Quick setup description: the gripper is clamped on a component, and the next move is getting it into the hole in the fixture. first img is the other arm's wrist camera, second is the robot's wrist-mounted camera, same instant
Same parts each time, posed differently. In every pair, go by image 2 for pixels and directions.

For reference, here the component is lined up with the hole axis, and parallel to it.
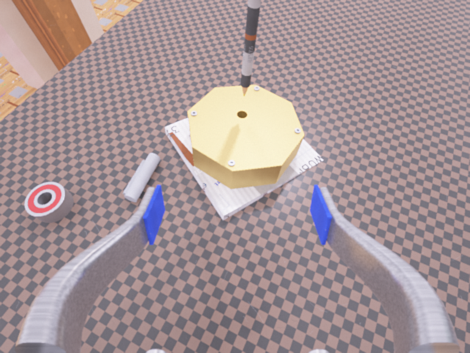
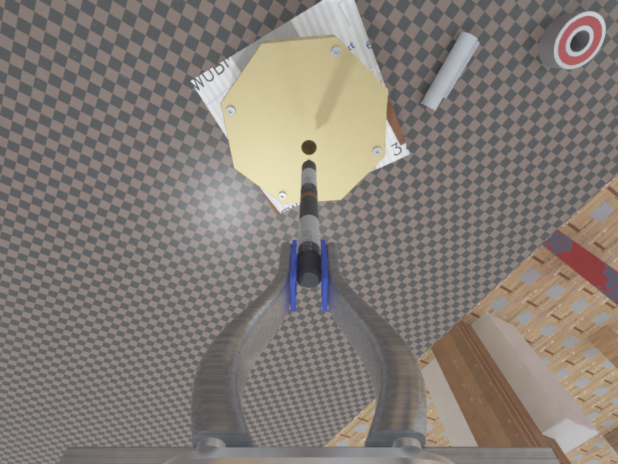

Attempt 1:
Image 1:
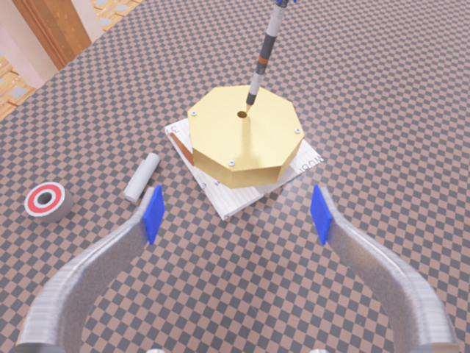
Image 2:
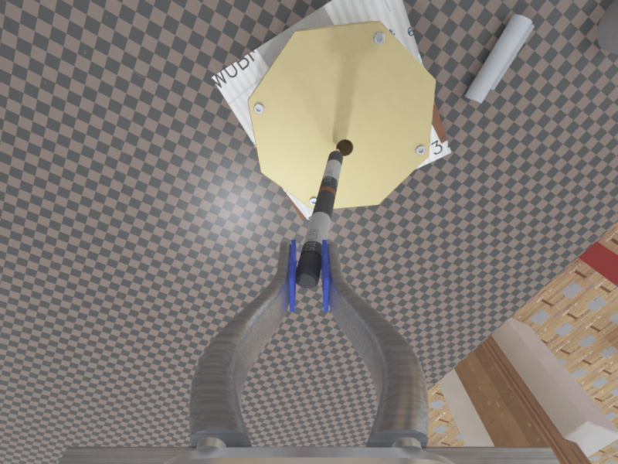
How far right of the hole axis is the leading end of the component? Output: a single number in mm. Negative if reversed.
-4.4
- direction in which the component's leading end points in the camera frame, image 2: [0.16, -0.58, 0.80]

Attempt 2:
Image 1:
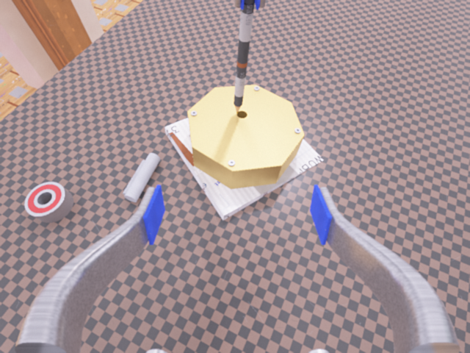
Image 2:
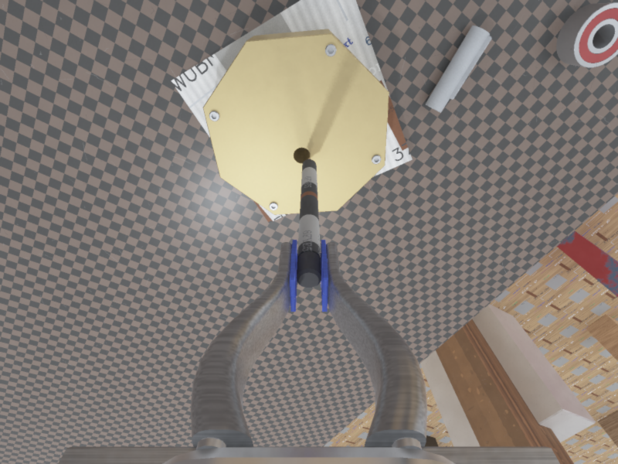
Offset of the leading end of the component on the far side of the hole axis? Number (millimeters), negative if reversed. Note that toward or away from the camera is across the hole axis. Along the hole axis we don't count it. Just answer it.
1.7
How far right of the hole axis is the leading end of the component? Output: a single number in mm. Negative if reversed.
5.1
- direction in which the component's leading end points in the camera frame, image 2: [0.00, -0.54, 0.84]

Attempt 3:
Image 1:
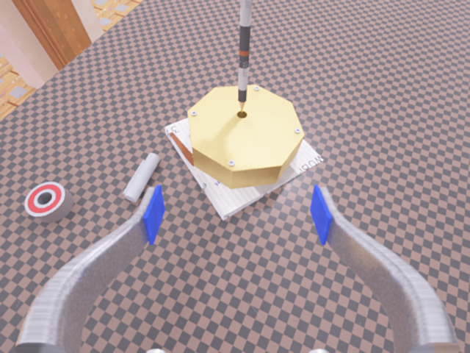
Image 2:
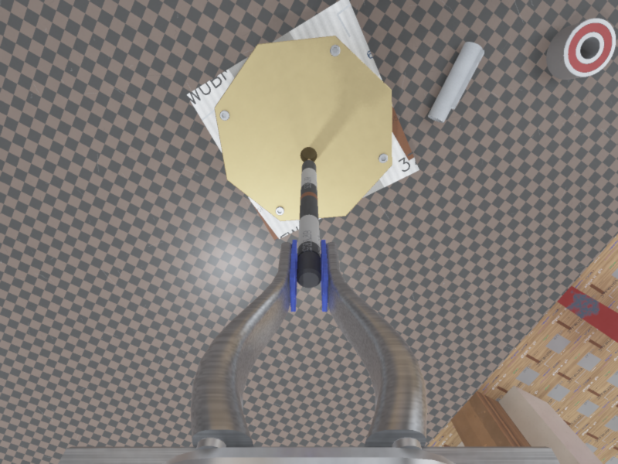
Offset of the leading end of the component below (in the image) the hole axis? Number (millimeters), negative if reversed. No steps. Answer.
2.3
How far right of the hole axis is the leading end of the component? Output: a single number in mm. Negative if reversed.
0.2
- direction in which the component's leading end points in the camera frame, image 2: [0.00, -0.53, 0.85]

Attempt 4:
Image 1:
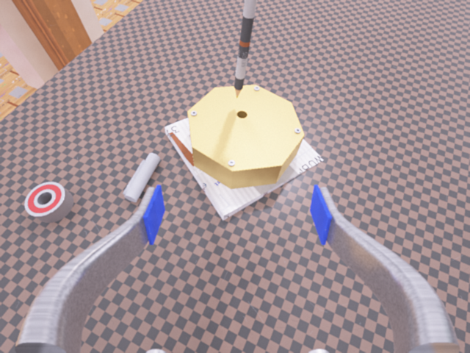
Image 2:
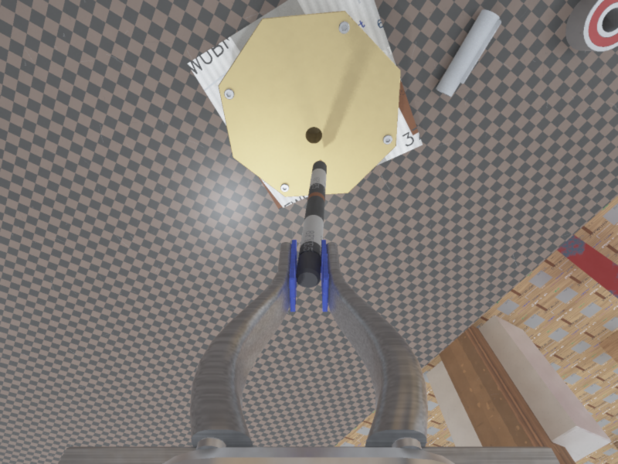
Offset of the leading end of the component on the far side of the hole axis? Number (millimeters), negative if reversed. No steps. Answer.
13.4
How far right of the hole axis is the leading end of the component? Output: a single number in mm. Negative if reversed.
4.5
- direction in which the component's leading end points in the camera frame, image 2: [0.07, -0.53, 0.85]
